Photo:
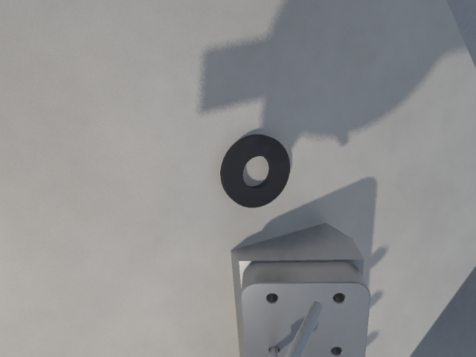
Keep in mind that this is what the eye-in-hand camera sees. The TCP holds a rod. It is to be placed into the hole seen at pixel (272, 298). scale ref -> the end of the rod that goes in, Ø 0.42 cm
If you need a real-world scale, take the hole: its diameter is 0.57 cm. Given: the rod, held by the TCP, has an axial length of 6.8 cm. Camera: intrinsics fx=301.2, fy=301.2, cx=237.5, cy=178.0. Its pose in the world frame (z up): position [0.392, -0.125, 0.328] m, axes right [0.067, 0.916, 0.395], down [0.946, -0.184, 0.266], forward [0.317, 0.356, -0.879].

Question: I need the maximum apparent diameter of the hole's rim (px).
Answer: 11 px

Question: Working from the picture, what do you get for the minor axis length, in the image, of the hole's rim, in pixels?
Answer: 9 px

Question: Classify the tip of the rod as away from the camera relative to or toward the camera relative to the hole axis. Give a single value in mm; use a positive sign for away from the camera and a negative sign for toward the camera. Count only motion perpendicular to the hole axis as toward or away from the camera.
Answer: -22.4

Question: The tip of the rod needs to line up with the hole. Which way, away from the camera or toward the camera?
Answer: Away

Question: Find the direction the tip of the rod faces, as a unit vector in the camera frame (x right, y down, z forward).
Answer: [0.53, -0.33, 0.78]

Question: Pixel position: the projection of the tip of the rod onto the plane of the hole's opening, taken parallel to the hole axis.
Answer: [306, 256]

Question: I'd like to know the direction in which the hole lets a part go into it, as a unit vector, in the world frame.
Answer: [0.00, 0.46, -0.89]

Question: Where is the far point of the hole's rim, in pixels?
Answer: [273, 303]

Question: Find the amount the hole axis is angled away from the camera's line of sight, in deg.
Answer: 40.4°

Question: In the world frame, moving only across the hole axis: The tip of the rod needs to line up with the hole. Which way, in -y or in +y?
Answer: -y

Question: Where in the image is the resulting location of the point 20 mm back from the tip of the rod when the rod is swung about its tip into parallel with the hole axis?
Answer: [329, 352]

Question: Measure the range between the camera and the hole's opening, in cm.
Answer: 16.2 cm

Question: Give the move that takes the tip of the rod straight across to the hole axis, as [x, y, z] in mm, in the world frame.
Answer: [24.0, -14.6, -7.6]

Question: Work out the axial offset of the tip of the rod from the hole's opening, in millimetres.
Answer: 31.8 mm

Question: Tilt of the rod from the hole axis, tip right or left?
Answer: Right

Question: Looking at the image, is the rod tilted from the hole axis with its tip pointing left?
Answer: No

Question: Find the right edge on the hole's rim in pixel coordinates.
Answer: [278, 298]

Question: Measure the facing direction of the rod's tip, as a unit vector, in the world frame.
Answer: [-0.03, 0.82, -0.57]

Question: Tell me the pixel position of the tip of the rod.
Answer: [318, 305]

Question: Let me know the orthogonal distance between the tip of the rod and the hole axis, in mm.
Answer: 29.1 mm
